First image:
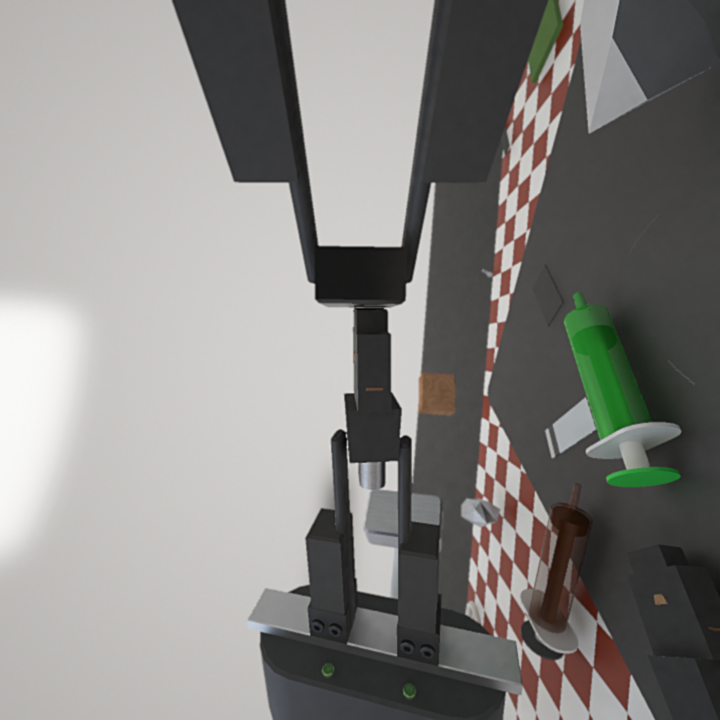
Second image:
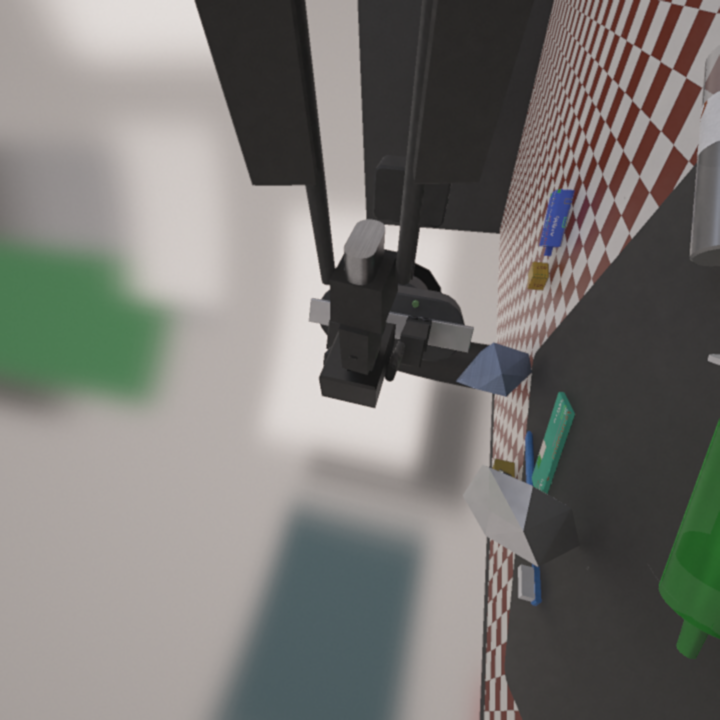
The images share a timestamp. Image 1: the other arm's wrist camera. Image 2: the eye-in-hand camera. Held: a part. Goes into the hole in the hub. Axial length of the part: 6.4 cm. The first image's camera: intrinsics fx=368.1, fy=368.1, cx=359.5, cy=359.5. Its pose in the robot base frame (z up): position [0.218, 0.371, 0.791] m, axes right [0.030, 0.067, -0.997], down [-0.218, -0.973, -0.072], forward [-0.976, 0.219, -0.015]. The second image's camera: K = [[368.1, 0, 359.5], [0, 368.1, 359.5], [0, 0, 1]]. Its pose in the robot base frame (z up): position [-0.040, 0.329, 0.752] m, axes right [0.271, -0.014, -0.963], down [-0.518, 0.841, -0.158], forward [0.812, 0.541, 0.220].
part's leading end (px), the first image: (370, 308)
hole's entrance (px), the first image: (370, 306)
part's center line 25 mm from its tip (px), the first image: (370, 377)
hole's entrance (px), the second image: (364, 357)
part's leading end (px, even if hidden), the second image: (364, 356)
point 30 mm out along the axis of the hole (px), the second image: (364, 308)
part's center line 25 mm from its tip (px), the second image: (364, 320)
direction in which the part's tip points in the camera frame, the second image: [0.01, 0.55, 0.83]
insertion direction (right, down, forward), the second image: [0.01, 0.62, 0.79]
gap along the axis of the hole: 1 mm
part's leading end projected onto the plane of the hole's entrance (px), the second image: (364, 357)
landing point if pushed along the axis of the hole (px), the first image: (370, 306)

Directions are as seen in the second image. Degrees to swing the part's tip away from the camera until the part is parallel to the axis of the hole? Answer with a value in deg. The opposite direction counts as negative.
-4

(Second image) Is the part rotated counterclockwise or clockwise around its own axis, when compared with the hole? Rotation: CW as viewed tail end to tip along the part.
clockwise

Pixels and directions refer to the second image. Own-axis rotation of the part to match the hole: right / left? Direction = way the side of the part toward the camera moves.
right

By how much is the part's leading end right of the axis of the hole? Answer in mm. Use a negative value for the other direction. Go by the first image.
0
